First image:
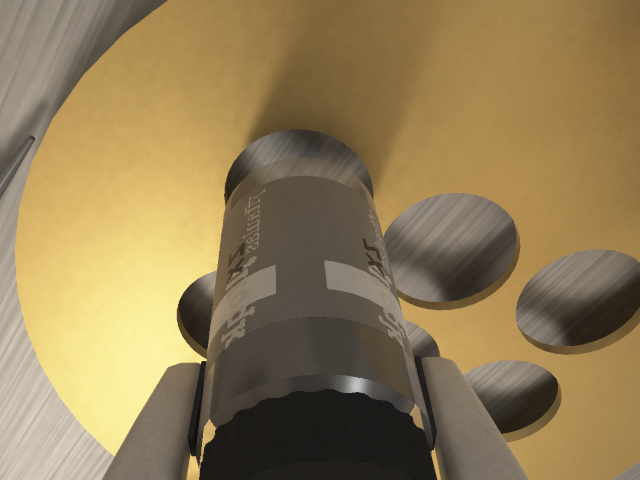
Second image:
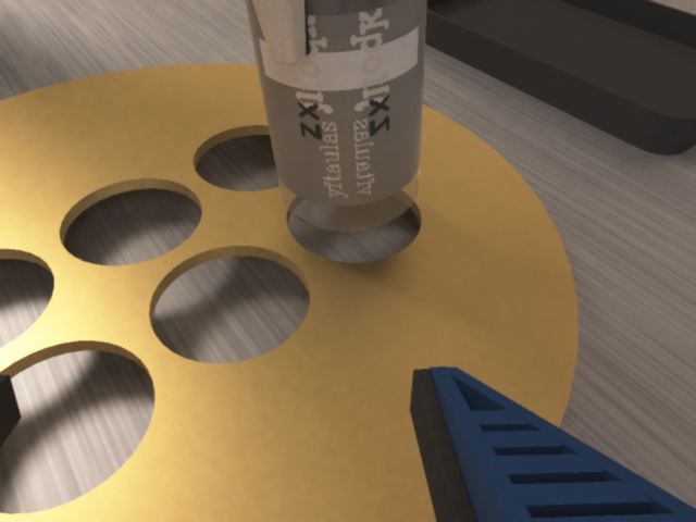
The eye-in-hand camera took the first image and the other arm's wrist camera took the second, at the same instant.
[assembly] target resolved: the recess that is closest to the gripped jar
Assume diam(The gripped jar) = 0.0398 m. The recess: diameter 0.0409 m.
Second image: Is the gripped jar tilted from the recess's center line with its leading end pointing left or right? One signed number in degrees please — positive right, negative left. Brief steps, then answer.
Leading end at (350, 189)
50 mm back along its center line: (337, 16)
If it were straight, that would be at (353, 12)
The difference has a component of 16.0 px left
At about 4.4 px/mm, that's 16.0 / 4.4 = 3.6 mm
Its back end leans asin(3.6 / 50) = 4° that way, so its leading end points right
Final answer: 4

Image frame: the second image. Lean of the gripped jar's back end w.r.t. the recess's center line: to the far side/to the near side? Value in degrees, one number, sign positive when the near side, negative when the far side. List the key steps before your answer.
If it were straight, the gripped jar would be seen about 53° from end-on
It's seen about 51° from end-on
Its back end leans 53 - 51 = 2° to the near side, so its leading end points to the far side
Final answer: 2

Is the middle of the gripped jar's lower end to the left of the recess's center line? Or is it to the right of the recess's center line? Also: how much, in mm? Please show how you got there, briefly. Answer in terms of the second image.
Leading end at (350, 189), recess at (354, 215)
Gap along the axis ≈ 9.9 mm
Pushed straight in, it lands at (349, 216)
Its miss has a component of 4.3 px left
Scale that way ≈ 3.3 px/mm
Offset = 4.3 / 3.3 = 1.3 mm
Final answer: left, 1.3 mm

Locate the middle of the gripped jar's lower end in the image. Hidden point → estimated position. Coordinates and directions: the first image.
(300, 221)

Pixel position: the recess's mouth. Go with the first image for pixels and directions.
(298, 199)

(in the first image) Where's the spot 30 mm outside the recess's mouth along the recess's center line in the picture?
(295, 261)

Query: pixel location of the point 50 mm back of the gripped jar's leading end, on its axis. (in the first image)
(309, 363)

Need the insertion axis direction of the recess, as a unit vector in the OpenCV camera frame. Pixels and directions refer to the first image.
[0.00, -0.53, 0.84]

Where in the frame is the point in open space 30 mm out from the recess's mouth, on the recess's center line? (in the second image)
(356, 128)

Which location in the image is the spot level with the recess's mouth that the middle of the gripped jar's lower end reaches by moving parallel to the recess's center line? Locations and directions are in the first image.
(301, 203)

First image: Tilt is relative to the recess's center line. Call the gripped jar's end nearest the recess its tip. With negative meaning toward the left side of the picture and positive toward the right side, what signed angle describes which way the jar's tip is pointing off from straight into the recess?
-4°
